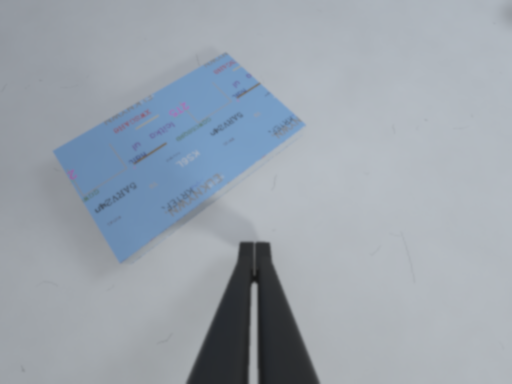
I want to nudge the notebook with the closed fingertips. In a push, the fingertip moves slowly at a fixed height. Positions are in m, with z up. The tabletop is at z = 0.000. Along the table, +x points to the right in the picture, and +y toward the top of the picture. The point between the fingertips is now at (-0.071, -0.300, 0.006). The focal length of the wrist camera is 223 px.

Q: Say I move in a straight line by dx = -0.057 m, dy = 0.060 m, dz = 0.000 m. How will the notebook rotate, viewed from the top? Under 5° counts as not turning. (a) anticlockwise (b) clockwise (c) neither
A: b

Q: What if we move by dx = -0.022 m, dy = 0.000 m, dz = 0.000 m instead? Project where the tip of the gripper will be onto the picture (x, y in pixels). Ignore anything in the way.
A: (217, 248)
